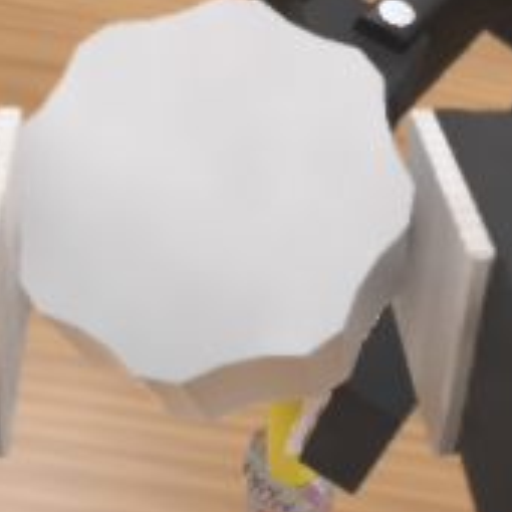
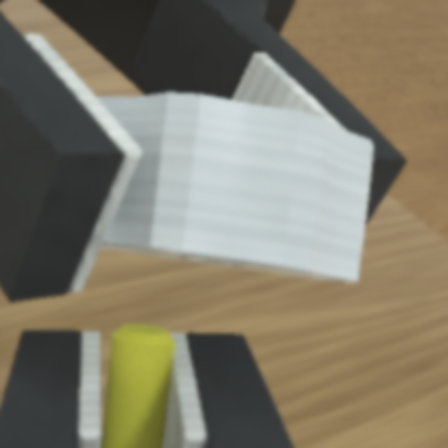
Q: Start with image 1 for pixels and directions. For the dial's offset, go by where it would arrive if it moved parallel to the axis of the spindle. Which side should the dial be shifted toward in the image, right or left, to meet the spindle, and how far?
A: Right, 7.5 mm

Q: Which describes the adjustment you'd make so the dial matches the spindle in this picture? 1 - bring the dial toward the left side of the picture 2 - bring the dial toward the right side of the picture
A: 2

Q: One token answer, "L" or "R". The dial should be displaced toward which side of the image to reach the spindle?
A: R

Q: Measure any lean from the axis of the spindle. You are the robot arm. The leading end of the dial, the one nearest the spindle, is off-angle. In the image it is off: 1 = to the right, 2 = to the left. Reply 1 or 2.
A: 1

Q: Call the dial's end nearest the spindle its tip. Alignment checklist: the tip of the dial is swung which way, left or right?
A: right

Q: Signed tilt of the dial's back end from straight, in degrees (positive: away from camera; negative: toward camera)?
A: -5°

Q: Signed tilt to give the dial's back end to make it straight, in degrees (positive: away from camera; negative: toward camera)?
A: +5°

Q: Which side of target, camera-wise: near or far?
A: Far.
